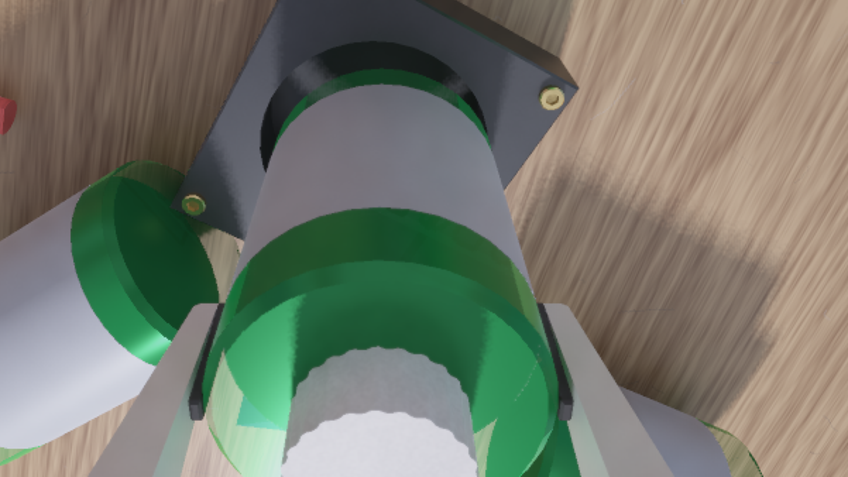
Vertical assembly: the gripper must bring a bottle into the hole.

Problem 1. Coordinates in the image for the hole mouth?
x=373, y=149
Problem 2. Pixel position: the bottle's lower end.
x=382, y=167
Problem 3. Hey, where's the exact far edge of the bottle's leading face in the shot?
x=381, y=250
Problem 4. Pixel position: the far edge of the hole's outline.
x=373, y=243
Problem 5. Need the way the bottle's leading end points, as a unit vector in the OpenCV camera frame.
[0.01, -0.40, 0.92]
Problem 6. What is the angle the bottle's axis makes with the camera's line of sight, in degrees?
29
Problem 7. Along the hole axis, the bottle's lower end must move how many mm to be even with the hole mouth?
4 mm
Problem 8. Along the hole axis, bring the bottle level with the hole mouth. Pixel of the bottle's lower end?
x=382, y=160
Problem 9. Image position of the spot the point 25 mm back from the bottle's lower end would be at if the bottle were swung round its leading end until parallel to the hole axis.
x=382, y=219
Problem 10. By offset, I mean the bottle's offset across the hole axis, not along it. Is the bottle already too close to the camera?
No
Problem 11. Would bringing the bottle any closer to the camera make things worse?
No
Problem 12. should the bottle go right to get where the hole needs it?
no
